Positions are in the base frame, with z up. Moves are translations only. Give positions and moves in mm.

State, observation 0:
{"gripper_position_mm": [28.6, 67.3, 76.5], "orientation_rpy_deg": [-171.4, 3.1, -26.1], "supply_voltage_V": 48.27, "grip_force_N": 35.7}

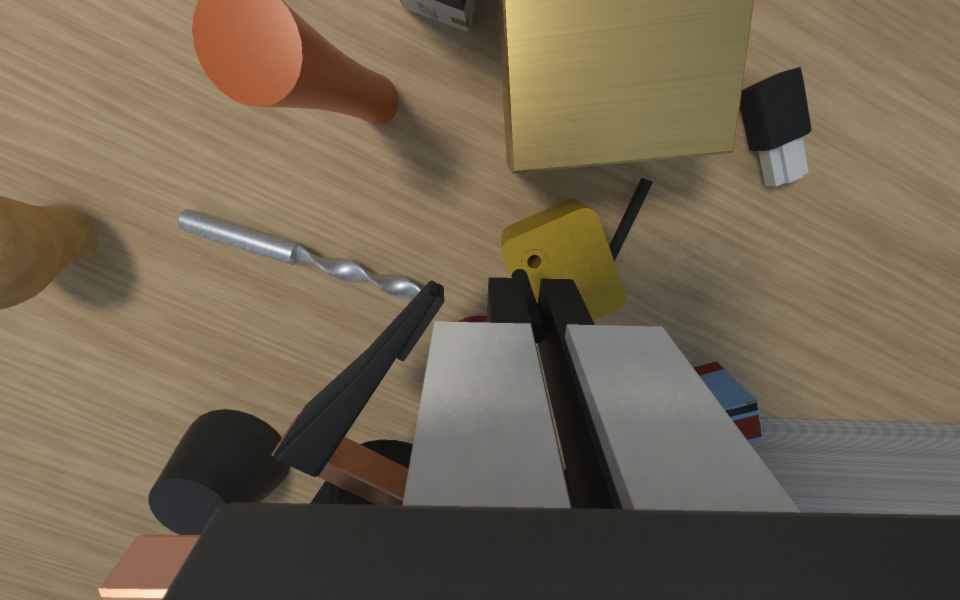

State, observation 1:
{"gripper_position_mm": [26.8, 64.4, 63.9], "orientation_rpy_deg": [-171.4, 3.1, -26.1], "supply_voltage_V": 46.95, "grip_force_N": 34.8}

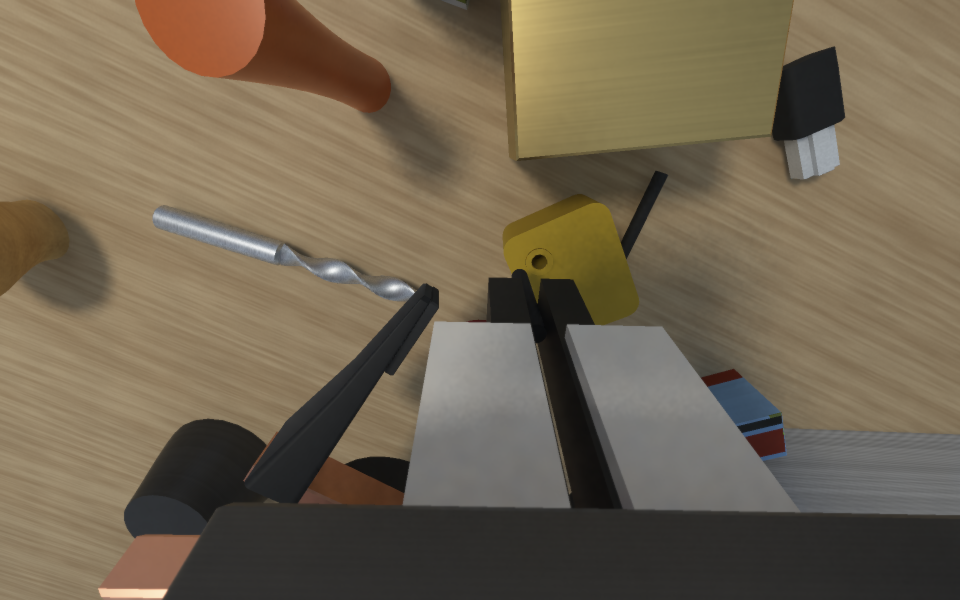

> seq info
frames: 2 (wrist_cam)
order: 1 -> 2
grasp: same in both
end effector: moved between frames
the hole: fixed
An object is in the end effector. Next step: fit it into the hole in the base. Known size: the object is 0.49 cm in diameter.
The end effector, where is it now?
[26.8, 64.4, 63.9]
